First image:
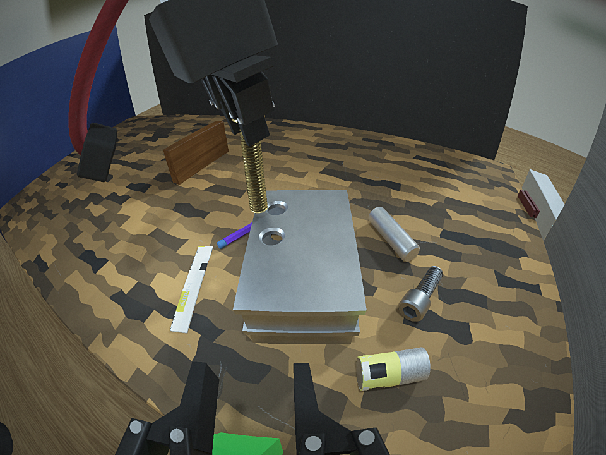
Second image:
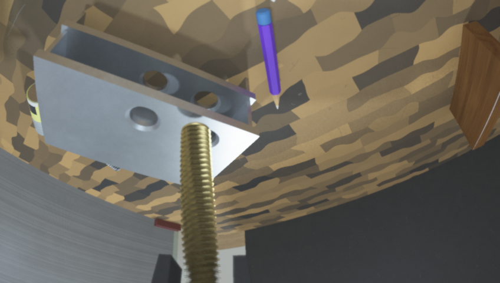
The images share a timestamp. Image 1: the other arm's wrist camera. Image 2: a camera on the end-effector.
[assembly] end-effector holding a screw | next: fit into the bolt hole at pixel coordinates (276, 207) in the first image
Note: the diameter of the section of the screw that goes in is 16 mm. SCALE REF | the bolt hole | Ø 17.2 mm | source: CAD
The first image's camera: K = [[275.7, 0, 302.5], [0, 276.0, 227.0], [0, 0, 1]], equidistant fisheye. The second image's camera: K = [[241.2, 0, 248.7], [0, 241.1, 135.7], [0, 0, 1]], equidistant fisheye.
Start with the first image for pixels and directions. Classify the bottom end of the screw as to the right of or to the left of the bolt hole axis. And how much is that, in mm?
Left, 15.4 mm
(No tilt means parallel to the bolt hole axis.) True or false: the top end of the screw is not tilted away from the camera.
False
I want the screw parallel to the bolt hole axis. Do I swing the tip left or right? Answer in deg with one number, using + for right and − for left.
+1
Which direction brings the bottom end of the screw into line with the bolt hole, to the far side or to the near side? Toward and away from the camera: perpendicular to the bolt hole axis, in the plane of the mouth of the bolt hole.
Far side
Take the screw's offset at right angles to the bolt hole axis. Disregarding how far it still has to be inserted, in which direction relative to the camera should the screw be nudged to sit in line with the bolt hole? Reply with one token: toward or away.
away
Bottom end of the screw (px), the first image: (259, 208)
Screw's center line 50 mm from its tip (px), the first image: (252, 155)
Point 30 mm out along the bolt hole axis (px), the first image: (273, 179)
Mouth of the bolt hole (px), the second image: (202, 139)
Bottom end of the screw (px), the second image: (195, 130)
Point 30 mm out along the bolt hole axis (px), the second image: (199, 184)
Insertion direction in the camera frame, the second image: [-0.05, -0.80, 0.60]
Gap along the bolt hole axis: 6.6 mm
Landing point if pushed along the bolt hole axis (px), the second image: (196, 120)
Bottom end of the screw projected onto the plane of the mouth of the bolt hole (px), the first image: (259, 214)
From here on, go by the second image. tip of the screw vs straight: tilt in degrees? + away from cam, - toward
-2°
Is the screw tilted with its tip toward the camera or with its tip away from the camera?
It's tilted 2° with its tip toward the camera.
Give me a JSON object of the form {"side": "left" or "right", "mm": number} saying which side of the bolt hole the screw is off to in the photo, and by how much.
{"side": "left", "mm": 4.2}
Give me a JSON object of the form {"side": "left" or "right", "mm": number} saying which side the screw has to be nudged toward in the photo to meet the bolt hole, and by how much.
{"side": "right", "mm": 4.2}
